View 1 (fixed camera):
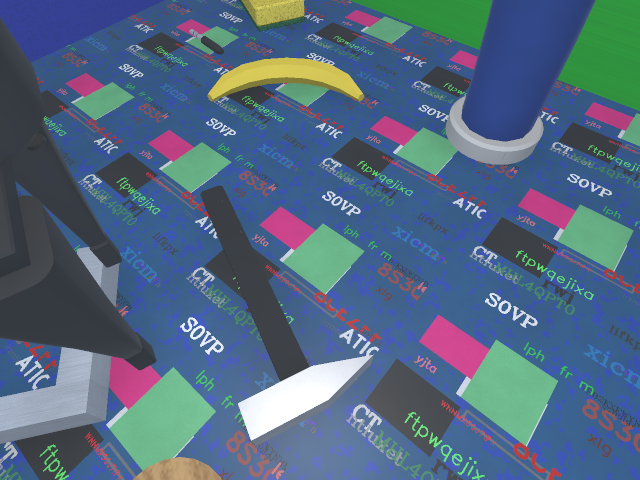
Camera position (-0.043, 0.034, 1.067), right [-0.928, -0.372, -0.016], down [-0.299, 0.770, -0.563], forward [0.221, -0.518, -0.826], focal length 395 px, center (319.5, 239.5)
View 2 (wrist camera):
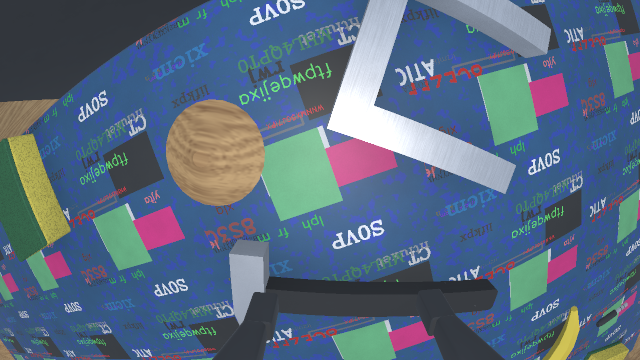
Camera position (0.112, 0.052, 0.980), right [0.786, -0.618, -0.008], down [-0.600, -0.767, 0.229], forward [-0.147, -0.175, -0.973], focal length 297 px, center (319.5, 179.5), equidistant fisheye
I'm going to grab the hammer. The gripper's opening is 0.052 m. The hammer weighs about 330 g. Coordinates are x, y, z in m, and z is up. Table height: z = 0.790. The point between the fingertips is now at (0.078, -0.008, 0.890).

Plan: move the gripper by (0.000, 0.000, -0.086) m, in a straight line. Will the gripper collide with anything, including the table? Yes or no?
No

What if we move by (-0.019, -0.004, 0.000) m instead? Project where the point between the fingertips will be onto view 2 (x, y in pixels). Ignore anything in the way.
(316, 331)

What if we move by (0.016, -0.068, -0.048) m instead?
(429, 308)

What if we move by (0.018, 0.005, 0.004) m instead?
(384, 273)

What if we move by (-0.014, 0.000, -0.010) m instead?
(320, 304)
